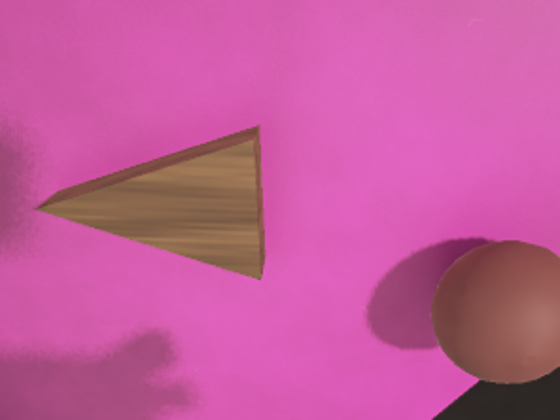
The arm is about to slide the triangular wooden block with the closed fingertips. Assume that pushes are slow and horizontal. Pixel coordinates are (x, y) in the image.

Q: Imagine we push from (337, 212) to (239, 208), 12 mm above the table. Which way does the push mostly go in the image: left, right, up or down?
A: left

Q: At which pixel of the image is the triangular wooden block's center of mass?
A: (189, 205)

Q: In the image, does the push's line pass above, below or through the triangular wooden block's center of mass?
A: Through it

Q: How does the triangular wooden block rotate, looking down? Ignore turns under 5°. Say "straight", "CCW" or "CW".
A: straight
